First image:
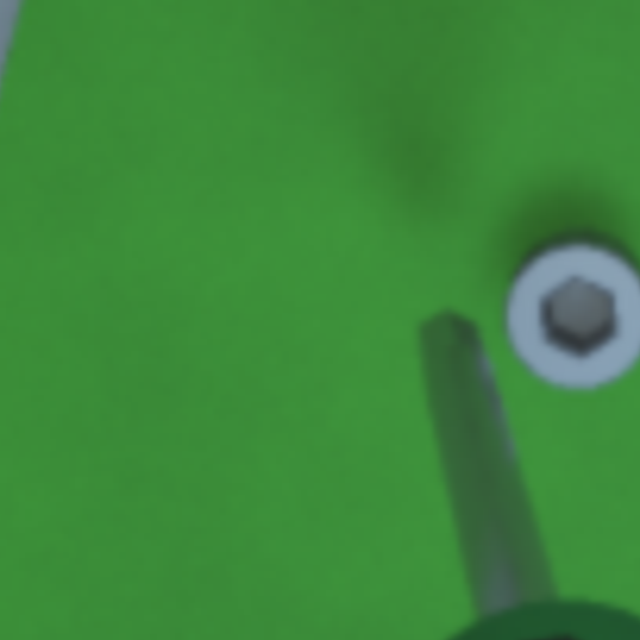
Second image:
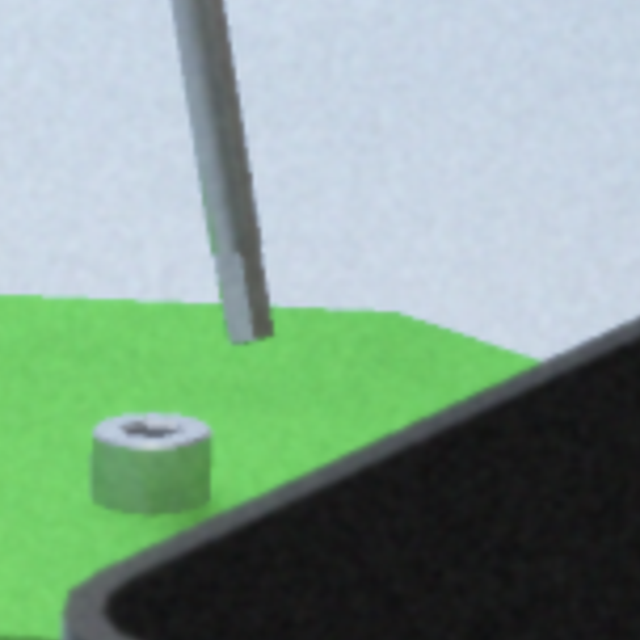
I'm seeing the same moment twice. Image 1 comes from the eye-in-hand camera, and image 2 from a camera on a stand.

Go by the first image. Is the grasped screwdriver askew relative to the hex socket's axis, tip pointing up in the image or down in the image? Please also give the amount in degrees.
6° up
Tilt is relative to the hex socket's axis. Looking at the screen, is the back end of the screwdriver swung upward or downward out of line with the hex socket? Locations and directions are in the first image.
downward
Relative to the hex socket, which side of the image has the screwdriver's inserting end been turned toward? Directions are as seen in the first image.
Left
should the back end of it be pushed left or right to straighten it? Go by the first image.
left
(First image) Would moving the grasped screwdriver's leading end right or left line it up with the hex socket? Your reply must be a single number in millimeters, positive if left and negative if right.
-10.6
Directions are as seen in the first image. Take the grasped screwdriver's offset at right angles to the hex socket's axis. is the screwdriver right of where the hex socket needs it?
no
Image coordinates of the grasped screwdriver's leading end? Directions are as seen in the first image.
(447, 338)
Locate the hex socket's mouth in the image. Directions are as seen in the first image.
(578, 317)
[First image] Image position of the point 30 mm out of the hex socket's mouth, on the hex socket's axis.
(564, 397)
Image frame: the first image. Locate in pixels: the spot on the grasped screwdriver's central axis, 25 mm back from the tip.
(474, 442)
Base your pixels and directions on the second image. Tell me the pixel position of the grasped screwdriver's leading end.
(251, 340)
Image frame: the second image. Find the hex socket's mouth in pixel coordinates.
(152, 428)
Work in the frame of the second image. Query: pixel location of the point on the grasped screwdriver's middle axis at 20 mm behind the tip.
(222, 157)
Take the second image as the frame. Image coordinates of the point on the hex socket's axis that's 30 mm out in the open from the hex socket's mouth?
(156, 156)
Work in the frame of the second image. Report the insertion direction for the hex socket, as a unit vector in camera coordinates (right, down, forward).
[0.03, 0.92, 0.38]
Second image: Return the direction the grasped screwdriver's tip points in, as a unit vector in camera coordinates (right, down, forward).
[0.19, 0.94, 0.28]
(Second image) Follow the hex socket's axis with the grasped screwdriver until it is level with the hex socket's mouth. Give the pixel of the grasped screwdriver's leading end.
(249, 425)
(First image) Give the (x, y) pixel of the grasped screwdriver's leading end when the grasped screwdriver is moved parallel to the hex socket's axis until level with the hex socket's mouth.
(456, 315)
